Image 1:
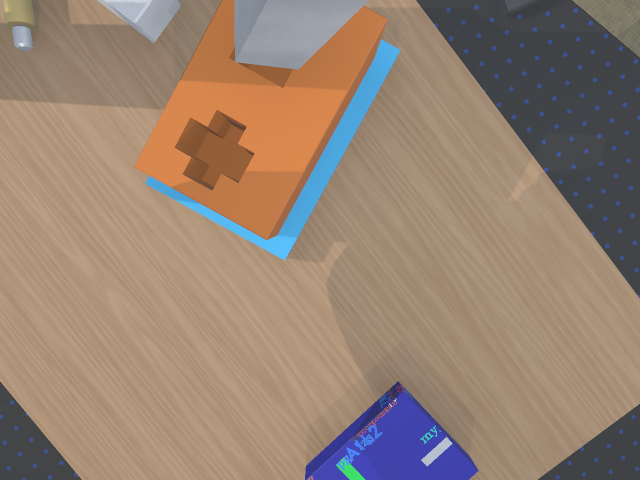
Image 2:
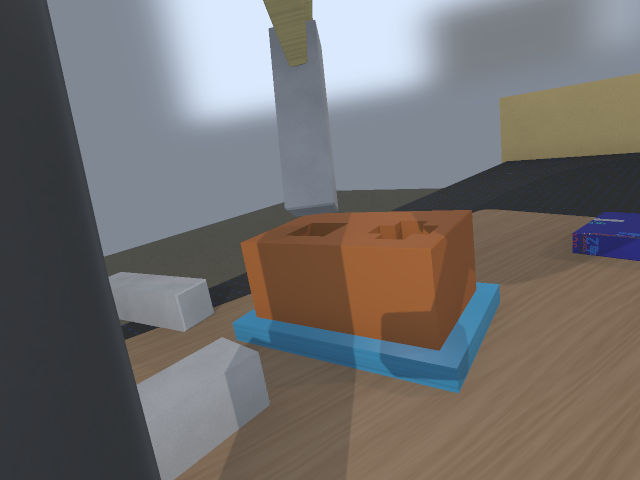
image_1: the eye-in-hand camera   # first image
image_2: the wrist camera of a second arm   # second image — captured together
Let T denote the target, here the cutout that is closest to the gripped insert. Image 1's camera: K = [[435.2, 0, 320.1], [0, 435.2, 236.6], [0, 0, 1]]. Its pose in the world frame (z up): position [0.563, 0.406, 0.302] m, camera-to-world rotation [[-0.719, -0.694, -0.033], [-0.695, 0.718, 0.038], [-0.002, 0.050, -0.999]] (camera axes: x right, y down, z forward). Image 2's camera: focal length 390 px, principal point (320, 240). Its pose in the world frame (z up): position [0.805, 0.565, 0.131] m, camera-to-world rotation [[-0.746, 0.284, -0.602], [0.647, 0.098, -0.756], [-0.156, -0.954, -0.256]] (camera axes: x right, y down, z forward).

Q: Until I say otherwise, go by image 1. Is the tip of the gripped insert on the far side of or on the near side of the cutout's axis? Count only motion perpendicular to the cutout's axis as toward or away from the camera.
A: far side
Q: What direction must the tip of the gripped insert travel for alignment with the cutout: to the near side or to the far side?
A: near side
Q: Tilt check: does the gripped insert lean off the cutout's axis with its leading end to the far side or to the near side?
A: far side
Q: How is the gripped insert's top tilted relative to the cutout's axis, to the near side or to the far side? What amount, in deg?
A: 7 degrees to the near side
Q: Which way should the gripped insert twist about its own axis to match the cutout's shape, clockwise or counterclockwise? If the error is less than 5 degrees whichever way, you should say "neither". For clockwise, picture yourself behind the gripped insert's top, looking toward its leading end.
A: clockwise
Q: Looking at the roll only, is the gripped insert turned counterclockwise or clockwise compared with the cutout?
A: counterclockwise
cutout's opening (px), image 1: (270, 45)
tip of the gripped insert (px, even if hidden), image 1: (266, 33)
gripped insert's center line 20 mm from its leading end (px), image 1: (277, 16)
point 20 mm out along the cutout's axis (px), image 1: (265, 29)
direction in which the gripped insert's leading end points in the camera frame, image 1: [-0.35, -0.07, 0.94]
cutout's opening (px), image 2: (317, 229)
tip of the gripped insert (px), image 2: (313, 211)
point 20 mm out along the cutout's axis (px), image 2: (312, 200)
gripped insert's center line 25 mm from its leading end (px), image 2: (309, 175)
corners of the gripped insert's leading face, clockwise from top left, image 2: (287, 210), (332, 204), (336, 211), (296, 216)
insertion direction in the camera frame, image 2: [0.16, 0.95, 0.26]
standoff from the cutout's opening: 12.9 mm
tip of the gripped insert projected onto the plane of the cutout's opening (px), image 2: (316, 229)
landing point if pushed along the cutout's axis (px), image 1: (269, 43)
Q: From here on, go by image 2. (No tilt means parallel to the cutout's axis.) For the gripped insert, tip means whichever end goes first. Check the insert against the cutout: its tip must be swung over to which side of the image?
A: Right
